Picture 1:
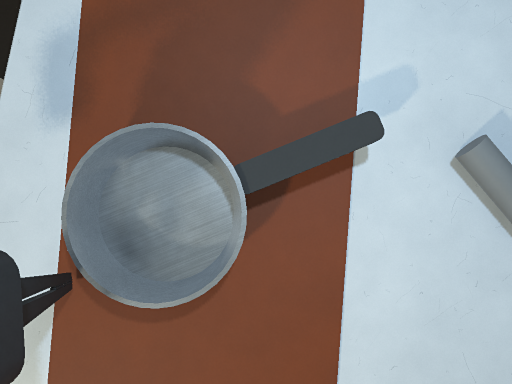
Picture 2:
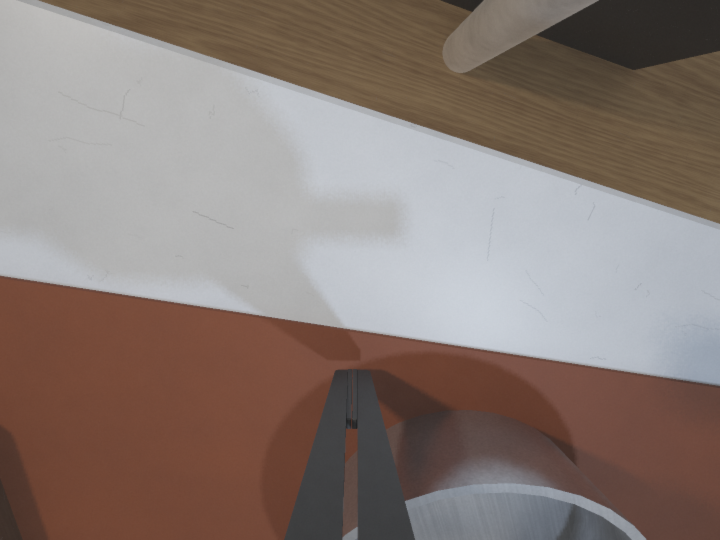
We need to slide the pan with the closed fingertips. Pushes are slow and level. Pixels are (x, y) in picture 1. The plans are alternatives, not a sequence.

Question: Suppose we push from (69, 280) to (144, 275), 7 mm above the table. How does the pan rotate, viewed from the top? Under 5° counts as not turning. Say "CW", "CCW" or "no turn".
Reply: CCW

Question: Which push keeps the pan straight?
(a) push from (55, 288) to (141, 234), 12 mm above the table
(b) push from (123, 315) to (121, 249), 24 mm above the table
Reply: (a)

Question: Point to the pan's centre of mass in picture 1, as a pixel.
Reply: (173, 209)

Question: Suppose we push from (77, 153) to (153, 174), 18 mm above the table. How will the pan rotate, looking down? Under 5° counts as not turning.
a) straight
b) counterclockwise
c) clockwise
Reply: c

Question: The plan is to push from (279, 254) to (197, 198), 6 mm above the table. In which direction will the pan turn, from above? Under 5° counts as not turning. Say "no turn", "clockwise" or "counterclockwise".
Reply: counterclockwise

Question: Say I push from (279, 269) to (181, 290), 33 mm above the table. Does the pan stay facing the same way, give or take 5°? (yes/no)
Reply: no

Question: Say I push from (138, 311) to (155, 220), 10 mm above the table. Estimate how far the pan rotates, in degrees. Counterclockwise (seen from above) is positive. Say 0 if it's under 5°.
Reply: -14

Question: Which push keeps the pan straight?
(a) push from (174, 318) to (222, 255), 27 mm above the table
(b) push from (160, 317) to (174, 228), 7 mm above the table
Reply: (b)
